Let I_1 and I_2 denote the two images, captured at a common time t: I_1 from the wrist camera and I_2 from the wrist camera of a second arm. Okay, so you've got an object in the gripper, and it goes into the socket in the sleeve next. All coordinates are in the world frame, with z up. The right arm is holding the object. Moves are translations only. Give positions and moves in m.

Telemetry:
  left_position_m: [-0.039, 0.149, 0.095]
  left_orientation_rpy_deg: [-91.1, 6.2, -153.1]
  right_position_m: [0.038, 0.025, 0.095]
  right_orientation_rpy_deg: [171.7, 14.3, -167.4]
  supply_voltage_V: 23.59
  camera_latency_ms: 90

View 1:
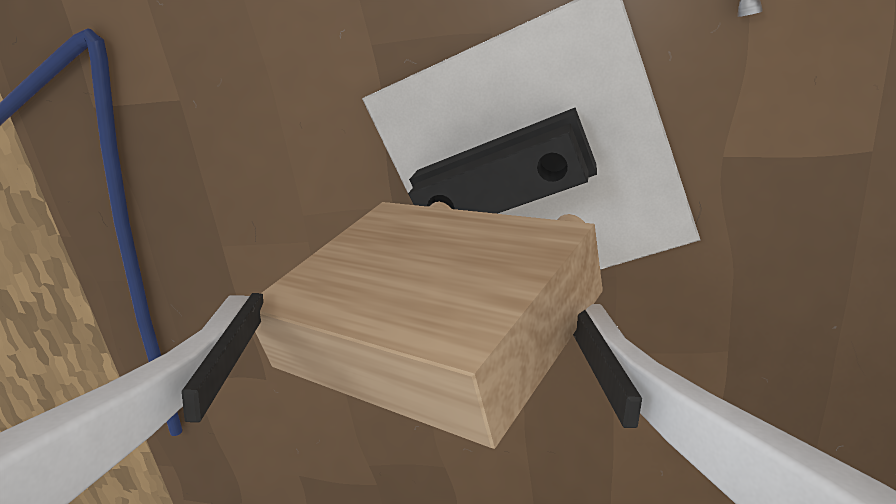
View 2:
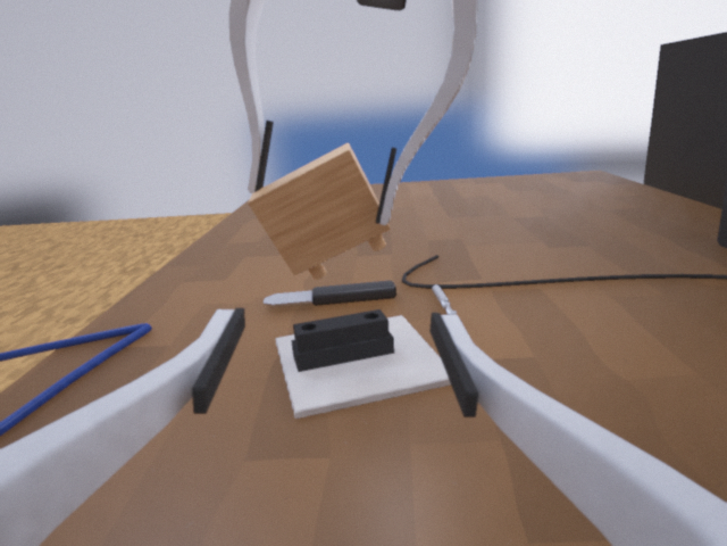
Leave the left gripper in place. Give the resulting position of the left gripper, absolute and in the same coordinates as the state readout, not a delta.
[-0.039, 0.149, 0.095]
